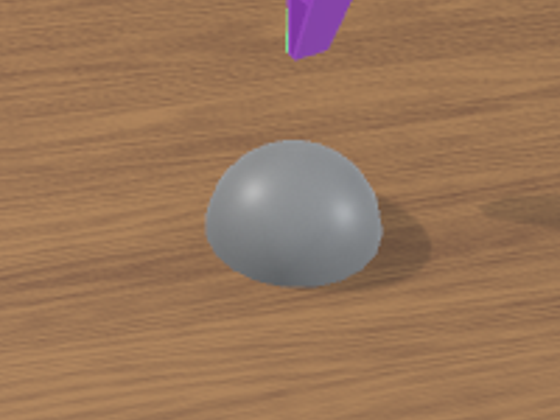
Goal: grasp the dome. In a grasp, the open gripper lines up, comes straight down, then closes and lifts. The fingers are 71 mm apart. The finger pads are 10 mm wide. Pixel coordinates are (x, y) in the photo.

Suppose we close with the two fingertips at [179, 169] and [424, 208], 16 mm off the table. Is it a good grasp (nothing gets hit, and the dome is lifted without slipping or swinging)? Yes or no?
No
